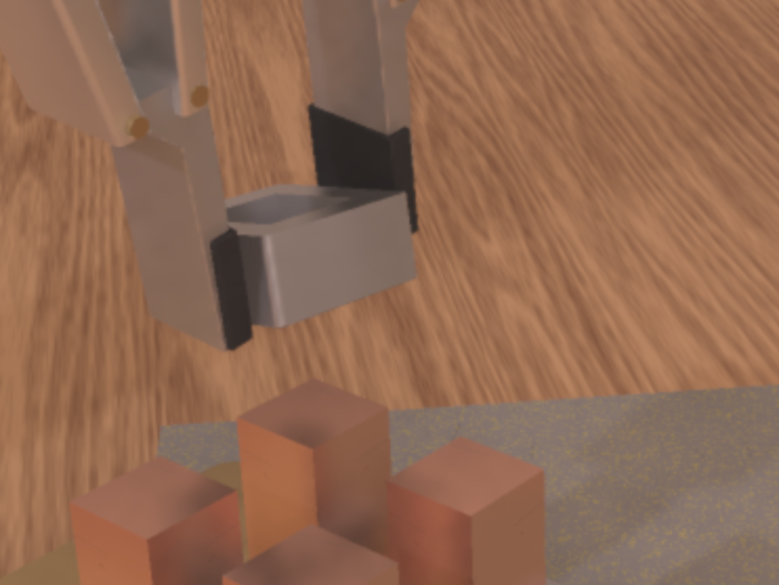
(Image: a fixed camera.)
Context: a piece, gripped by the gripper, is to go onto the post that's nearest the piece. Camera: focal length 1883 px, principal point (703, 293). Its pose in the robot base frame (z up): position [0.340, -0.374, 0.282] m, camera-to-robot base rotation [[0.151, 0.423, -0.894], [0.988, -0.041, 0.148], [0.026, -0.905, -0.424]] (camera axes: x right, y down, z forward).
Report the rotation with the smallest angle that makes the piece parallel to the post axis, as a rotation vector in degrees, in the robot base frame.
[-5, 11, 0]
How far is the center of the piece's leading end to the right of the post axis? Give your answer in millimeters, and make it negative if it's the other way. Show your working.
Bottom at (286, 295), post at (312, 412)
Gap along the axis ≈ 28.3 mm
Pushed straight on, it lands at (295, 405)
Its miss has a component of 17.3 px to the left
Scale that way ≈ 4.43 px/mm
Offset = 17.3 / 4.43 = 3.9 mm
Answer: -3.9
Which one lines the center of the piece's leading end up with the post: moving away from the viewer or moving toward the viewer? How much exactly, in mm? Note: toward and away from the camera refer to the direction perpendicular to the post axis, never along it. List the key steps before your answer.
Bottom at (286, 295), post at (312, 412)
Gap along the axis ≈ 28.3 mm
Pushed straight on, it lands at (295, 405)
Its miss has a component of 8.4 px away from the viewer
Scale that way ≈ 2.05 px/mm
Offset = 8.4 / 2.05 = 4.1 mm
Answer: Toward, 4.1 mm
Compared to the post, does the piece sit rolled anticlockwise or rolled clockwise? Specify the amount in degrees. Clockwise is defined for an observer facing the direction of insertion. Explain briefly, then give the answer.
Across its bottom, its midline runs from (212, 321) to (354, 270)
Matched to the post, that would run from (212, 321) to (354, 270)
So it's rolled about 0°
Answer: 0°
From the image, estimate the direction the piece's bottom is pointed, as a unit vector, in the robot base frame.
[0.19, 0.09, -0.98]
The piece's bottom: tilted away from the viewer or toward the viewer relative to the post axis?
Toward
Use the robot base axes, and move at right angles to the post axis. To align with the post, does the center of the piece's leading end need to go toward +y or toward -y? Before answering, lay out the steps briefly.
Move to the right ≈ 3.9 mm, along [-0.07, 1.00, 0.00]
Move away from the viewer ≈ -4.1 mm, along [-1.00, -0.07, 0.00]
y: 3.9 × 1.0 + -4.1 × -0.07 = 4.2 mm
Answer: +y
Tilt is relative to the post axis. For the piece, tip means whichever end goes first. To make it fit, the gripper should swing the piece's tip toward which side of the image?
Left
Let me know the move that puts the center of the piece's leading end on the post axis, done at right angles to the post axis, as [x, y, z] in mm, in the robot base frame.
[3.8, 4.2, 0.0]
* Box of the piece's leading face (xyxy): [149, 265, 421, 329]
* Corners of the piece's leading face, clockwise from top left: (149, 313), (291, 265), (421, 276), (280, 329)
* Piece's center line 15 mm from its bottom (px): (276, 230)
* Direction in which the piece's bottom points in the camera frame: [0.10, 0.96, 0.26]
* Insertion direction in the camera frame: [-0.03, 0.91, 0.42]
